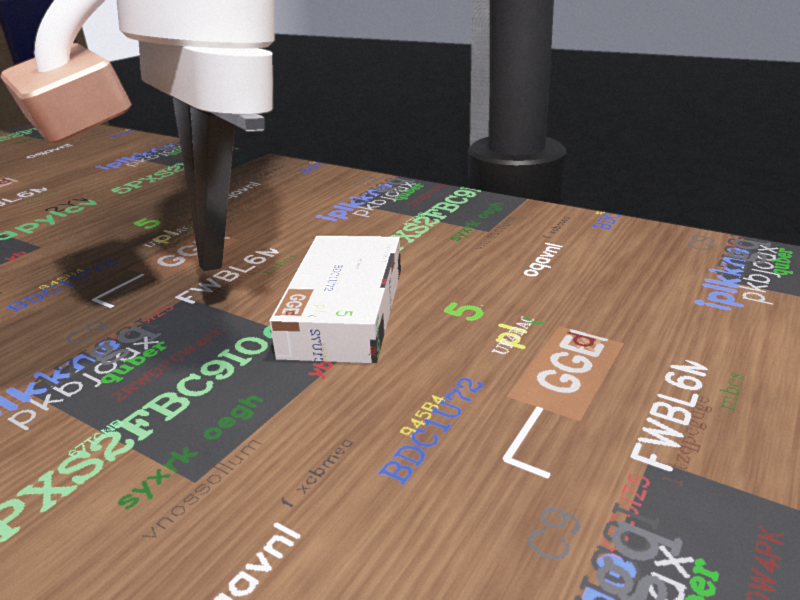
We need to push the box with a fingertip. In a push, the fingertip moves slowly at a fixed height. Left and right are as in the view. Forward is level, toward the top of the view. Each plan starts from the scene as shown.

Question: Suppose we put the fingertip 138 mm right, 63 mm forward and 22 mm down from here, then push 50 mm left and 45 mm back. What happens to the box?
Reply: It slides, and turns counterclockwise by about 15° (seen from above).

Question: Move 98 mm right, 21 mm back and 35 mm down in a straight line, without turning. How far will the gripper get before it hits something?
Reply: About 42 mm

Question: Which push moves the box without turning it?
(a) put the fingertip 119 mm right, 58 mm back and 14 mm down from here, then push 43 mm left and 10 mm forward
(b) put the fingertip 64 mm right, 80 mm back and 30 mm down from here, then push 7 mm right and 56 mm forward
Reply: (b)

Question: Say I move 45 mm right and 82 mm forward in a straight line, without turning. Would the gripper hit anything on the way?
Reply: No.

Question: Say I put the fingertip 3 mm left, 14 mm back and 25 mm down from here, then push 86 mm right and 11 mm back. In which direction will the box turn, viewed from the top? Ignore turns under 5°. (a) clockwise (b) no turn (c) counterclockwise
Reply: c

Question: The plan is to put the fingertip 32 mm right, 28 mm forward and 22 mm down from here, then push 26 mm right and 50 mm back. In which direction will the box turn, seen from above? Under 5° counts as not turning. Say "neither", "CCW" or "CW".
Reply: CCW
